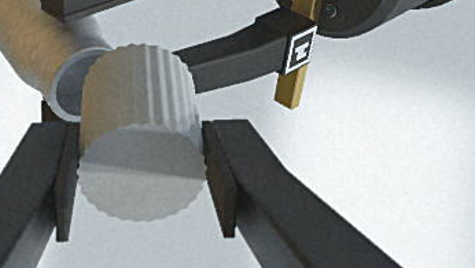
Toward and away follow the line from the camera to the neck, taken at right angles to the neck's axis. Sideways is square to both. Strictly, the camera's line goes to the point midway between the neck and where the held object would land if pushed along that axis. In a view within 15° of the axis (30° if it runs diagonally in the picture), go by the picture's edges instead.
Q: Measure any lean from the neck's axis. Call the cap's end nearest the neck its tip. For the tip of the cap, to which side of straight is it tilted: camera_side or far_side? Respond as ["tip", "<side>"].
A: ["tip", "far_side"]
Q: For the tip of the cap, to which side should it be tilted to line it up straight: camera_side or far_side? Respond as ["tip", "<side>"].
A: ["tip", "camera_side"]
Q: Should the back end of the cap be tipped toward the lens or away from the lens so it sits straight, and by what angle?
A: Away from the lens, 15°
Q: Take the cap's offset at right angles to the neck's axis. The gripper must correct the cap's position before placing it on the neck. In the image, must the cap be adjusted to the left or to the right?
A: To the left
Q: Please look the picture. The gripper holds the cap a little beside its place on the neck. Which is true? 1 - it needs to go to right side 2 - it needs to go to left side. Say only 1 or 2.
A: 2
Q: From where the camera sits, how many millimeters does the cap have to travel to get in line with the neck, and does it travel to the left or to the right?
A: 8 mm, to the left
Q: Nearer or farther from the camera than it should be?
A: farther
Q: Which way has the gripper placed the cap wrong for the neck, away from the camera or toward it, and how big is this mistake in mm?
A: Away from the camera, 5 mm.
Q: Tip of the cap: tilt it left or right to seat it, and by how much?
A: Left by 22°
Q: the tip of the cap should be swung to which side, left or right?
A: left
